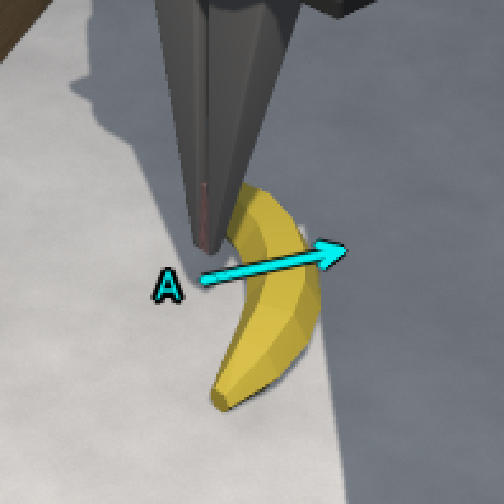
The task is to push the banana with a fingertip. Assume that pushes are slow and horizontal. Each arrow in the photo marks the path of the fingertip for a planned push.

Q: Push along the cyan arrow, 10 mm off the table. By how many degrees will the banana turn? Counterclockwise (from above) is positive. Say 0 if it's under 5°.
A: -21
